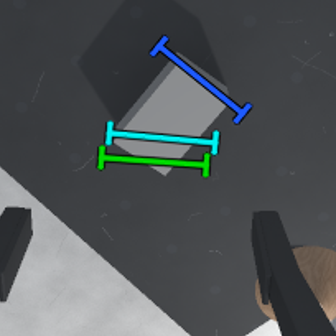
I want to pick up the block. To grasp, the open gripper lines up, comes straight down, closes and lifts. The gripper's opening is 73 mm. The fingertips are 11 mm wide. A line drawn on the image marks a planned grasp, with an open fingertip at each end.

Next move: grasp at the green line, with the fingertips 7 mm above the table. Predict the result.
It slips out as the fingers close.
